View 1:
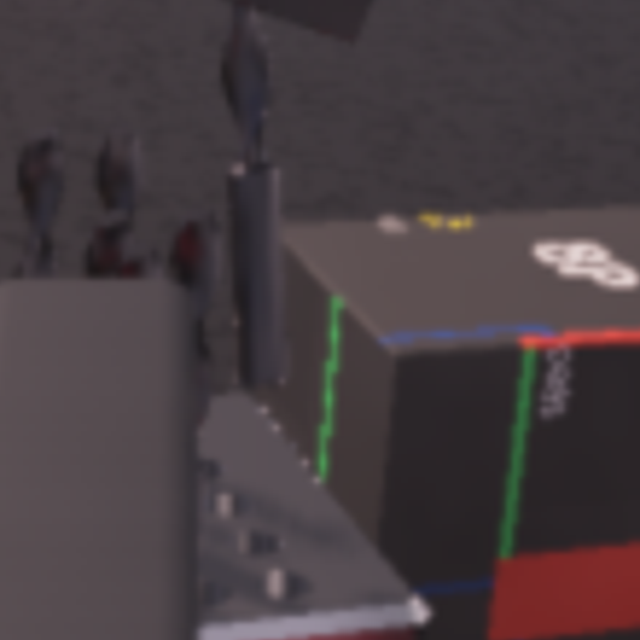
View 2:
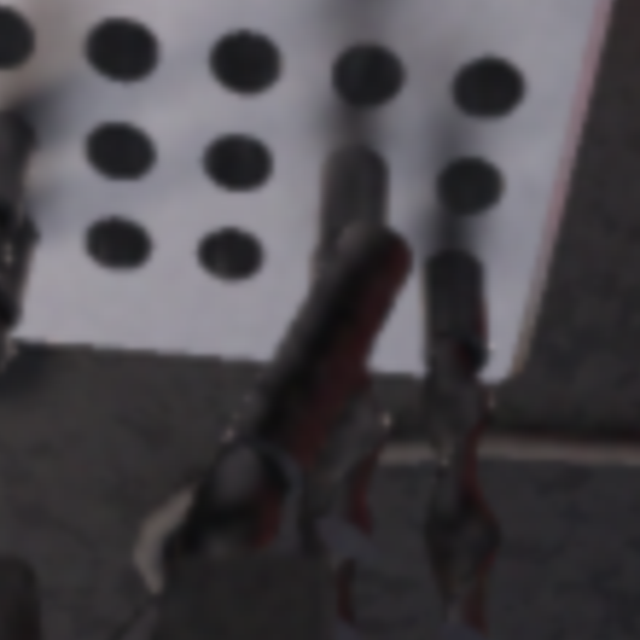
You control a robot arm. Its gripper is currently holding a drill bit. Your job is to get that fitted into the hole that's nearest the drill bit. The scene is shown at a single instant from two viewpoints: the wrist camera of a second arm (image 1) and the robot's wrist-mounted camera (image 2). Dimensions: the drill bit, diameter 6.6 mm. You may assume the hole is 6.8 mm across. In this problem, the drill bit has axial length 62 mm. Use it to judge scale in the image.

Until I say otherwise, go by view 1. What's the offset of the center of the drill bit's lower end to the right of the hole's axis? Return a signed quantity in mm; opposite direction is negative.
-0.7

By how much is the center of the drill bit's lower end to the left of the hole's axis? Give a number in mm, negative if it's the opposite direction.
0.7

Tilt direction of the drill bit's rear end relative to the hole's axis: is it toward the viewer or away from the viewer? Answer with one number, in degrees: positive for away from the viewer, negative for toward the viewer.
17

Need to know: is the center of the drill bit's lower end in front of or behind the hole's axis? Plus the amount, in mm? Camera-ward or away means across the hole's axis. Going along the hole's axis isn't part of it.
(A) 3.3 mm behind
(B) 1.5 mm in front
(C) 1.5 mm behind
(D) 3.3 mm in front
B

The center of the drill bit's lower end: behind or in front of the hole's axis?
In front

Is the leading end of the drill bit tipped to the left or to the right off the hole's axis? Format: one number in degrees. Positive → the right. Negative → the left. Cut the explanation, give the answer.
7

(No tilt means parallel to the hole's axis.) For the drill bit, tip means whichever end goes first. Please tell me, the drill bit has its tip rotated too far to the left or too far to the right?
Too far to the right.
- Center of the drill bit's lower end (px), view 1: (263,384)
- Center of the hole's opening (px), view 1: (255,543)
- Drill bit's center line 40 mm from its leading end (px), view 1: (247,68)
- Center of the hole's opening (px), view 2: (368,76)
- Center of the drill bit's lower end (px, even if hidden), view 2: (378,249)
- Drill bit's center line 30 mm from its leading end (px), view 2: (244,497)
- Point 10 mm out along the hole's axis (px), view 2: (367,141)
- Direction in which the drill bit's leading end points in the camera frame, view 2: [0.31, -0.66, 0.68]
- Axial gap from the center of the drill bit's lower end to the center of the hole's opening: 23.2 mm
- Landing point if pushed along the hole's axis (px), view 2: (378,88)
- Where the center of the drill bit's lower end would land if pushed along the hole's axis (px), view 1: (249,548)
